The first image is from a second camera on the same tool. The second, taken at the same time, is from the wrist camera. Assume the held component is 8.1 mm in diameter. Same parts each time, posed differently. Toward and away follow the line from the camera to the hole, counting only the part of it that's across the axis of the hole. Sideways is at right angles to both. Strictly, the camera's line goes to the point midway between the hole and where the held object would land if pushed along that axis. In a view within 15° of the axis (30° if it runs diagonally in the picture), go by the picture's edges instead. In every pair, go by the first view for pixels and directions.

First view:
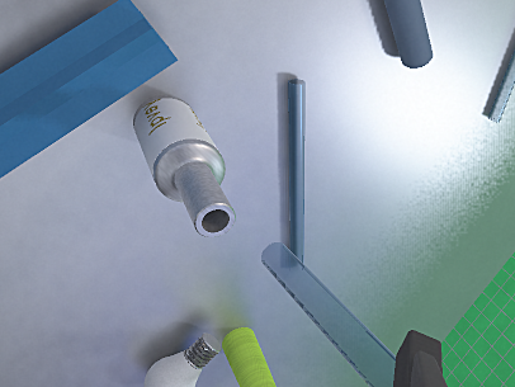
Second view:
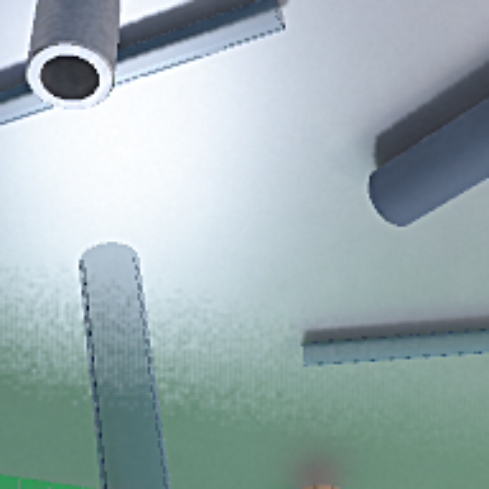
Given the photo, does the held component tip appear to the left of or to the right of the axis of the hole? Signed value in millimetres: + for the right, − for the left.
10
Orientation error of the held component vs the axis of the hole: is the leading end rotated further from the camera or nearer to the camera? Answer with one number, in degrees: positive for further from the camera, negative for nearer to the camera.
6.3
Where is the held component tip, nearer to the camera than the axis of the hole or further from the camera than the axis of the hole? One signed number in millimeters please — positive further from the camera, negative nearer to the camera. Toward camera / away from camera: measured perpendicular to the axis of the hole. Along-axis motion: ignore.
0
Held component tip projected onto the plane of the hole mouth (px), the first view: (244, 205)
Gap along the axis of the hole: 29 mm

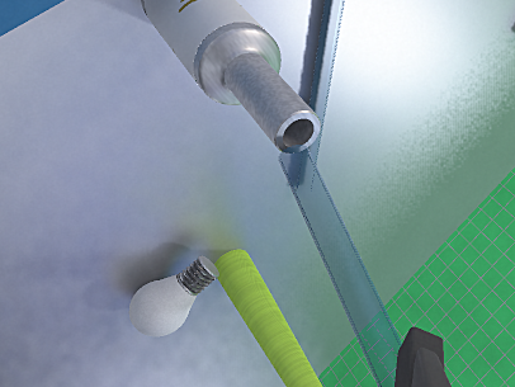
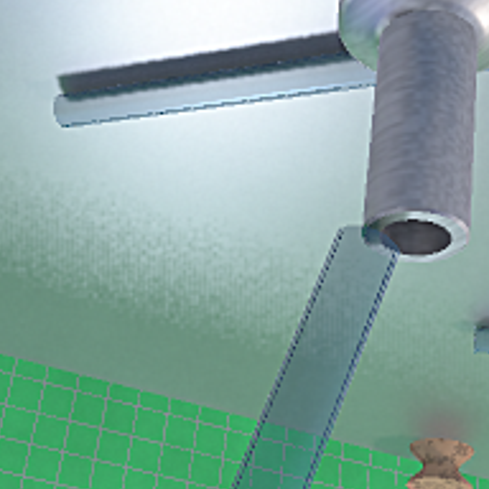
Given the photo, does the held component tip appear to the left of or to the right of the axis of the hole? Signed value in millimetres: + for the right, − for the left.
-5
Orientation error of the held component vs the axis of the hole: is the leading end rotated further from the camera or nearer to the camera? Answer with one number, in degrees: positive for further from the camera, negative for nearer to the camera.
-7.1
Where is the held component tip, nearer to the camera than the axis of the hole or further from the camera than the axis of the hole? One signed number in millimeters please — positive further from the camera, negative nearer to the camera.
3
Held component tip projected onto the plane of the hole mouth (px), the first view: (291, 151)
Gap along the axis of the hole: 1 mm

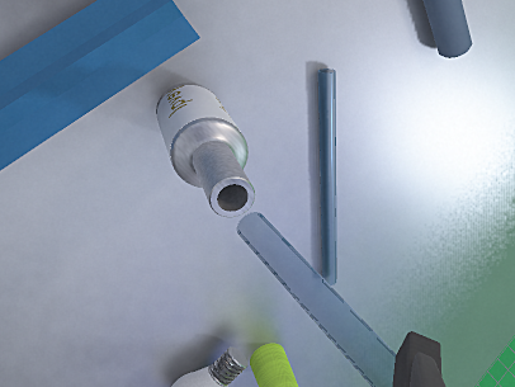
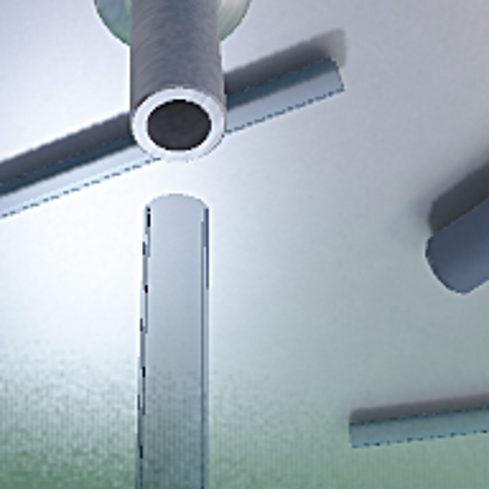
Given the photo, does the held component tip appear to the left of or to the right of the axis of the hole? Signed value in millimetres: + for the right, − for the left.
1
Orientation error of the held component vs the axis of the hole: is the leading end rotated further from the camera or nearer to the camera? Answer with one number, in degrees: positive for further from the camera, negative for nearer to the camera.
-13.0
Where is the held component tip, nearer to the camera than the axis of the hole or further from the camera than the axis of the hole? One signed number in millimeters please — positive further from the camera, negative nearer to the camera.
2
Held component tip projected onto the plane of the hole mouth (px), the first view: (238, 201)
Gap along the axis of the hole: 15 mm

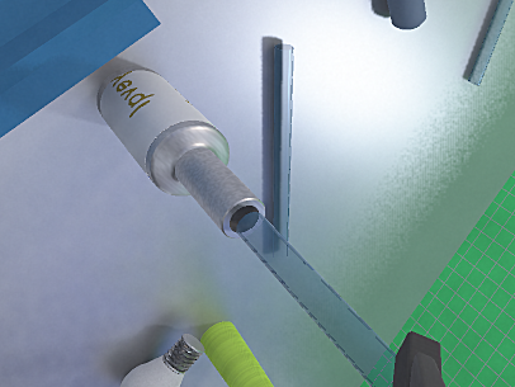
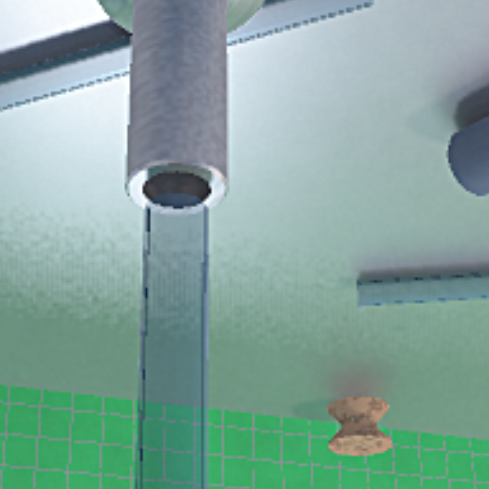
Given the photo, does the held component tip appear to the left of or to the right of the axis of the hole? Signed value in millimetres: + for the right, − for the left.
0
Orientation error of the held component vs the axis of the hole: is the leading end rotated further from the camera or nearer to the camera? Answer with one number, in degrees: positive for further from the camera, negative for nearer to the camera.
-0.1
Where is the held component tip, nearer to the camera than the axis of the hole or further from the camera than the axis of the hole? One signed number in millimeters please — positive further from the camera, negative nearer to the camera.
0
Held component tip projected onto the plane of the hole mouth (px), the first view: (245, 219)
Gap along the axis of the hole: 3 mm
